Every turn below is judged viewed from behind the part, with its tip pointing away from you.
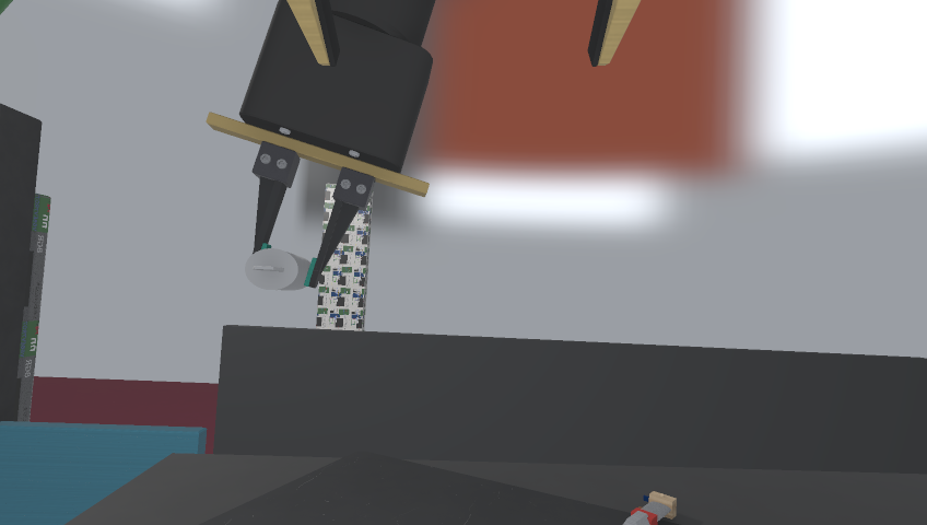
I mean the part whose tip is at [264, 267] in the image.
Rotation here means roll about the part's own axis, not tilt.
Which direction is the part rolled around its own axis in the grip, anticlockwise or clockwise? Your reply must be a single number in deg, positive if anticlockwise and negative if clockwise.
-13.0
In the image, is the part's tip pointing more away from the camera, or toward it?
toward
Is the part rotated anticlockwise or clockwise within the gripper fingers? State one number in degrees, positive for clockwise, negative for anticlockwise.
13.0
